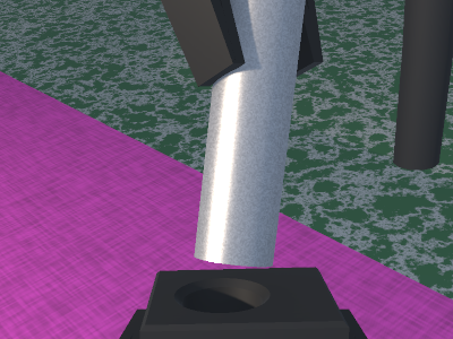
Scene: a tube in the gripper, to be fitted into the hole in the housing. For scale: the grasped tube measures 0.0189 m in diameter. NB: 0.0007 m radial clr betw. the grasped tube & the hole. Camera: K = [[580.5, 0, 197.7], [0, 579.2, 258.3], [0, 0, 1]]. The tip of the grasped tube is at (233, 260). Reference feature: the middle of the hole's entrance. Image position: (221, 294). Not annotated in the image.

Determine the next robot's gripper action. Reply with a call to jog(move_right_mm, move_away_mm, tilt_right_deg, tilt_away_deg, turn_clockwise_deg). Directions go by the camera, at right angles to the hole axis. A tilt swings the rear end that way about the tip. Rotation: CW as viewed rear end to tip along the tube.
jog(-3.0, 3.6, -8, -12, 0)
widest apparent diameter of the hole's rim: 81 px
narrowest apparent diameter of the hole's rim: 29 px
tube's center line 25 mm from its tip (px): (245, 156)
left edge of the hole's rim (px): (181, 295)
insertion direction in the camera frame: [0.04, 0.95, 0.30]
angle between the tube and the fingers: 22.5°
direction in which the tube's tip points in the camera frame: [-0.11, 0.99, 0.11]
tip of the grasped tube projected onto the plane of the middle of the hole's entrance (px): (234, 299)
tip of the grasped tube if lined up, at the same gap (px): (220, 256)
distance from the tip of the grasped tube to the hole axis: 5 mm
